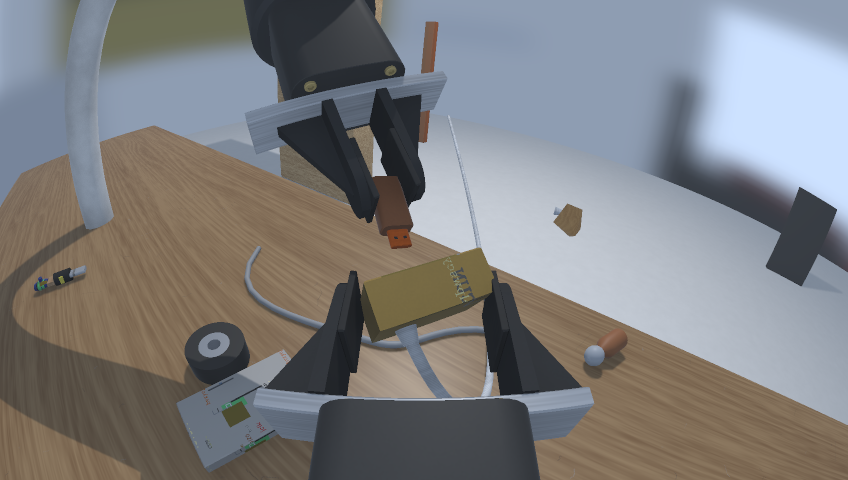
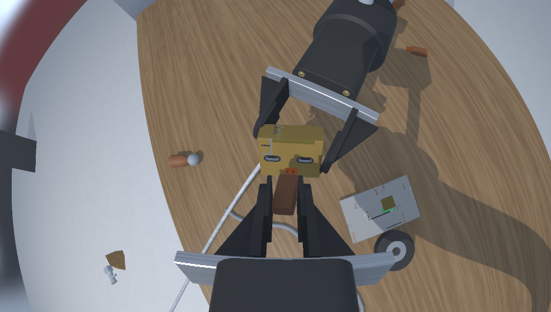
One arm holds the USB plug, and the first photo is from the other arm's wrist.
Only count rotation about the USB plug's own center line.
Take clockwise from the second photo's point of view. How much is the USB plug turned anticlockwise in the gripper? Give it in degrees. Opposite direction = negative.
+12
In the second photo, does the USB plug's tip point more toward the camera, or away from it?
Away
